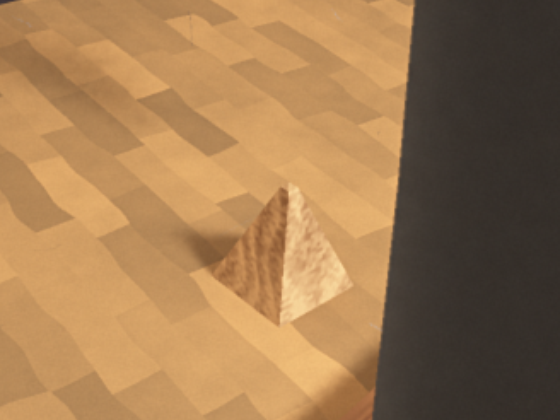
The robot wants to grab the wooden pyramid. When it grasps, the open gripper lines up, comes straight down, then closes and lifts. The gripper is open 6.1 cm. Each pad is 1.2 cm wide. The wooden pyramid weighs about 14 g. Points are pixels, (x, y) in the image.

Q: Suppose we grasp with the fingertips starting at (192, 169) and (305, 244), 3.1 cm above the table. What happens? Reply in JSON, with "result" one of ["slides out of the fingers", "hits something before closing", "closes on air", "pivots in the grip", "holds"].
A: {"result": "holds"}
